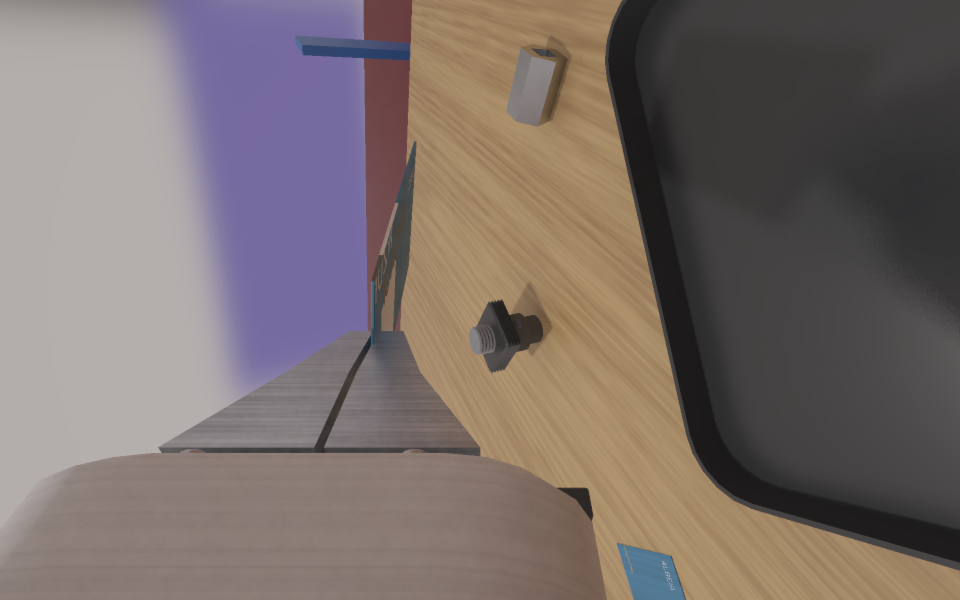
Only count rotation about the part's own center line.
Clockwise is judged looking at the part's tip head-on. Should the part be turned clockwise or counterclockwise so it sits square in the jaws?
Clockwise
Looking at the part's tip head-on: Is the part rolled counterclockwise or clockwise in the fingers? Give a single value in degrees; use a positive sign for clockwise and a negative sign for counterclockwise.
-8.1
